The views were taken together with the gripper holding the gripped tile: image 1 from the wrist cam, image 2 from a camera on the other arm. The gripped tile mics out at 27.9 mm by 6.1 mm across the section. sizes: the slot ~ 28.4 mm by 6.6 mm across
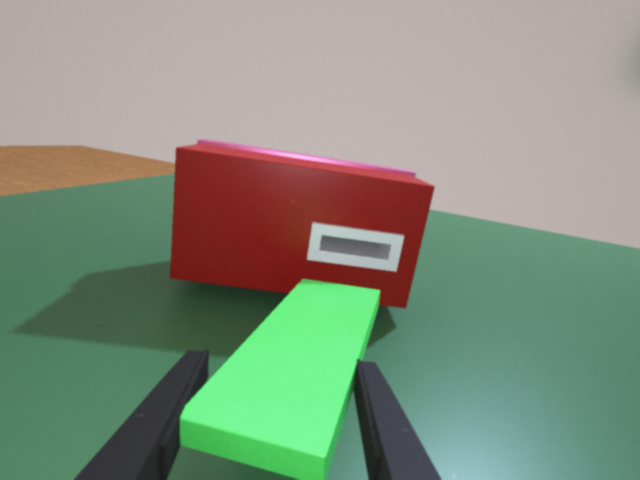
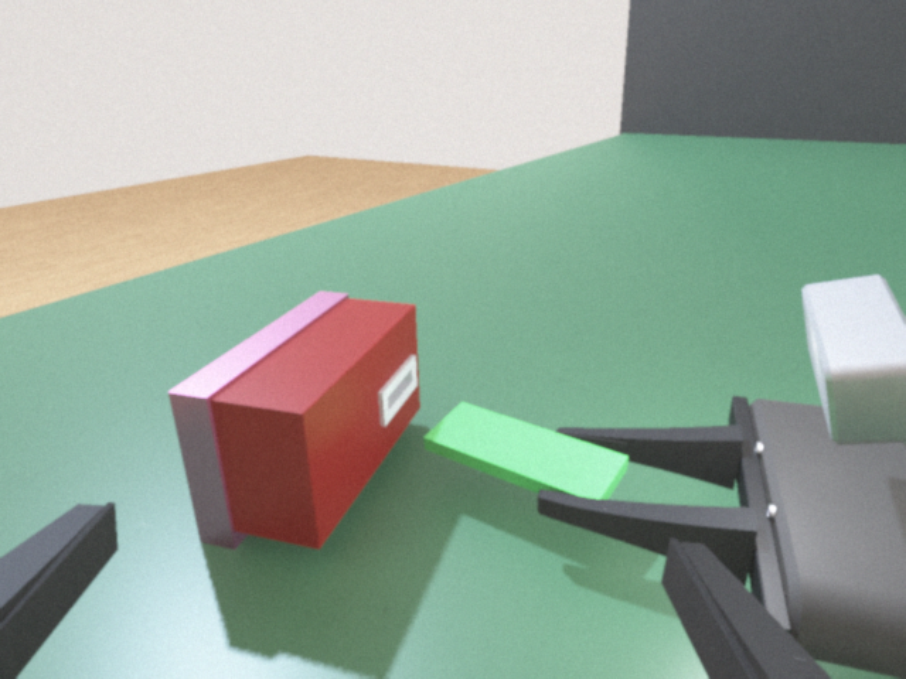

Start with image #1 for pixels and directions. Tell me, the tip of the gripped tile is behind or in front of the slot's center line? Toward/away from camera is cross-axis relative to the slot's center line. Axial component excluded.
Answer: Behind
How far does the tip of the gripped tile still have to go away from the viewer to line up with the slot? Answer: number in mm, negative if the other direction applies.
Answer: -7.3
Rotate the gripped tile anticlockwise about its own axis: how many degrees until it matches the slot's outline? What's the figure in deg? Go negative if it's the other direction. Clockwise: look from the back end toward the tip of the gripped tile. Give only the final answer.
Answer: -6
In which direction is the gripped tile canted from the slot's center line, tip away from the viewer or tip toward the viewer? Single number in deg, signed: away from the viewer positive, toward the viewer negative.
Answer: 7
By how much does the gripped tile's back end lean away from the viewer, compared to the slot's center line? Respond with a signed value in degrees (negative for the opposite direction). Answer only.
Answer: -7
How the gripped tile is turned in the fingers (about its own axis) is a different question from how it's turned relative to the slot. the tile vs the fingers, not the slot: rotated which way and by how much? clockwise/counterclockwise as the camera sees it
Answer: counterclockwise, 2°
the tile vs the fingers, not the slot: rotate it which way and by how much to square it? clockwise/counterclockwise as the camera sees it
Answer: clockwise, 2°
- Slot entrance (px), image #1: (355, 247)
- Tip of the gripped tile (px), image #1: (340, 292)
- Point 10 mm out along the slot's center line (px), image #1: (358, 256)
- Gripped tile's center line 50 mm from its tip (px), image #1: (293, 371)
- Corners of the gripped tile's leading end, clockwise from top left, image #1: (303, 278), (380, 290), (378, 306), (302, 294)
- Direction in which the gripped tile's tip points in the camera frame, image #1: [0.27, -0.23, 0.93]
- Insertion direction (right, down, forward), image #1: [-0.03, -0.28, 0.96]
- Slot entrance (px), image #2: (401, 389)
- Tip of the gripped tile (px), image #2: (443, 424)
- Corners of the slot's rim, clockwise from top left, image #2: (412, 368), (413, 381), (388, 411), (387, 397)
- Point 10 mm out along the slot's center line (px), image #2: (423, 392)
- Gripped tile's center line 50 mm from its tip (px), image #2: (551, 463)
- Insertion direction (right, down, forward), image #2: [-0.96, -0.10, 0.27]
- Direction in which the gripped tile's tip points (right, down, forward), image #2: [-0.83, -0.21, 0.52]
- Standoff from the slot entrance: 21.1 mm
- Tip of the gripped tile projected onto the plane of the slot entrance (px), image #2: (397, 418)
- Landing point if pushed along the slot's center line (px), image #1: (336, 270)
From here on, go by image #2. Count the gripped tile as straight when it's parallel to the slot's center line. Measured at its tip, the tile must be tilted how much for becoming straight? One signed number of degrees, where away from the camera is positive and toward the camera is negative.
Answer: -15°
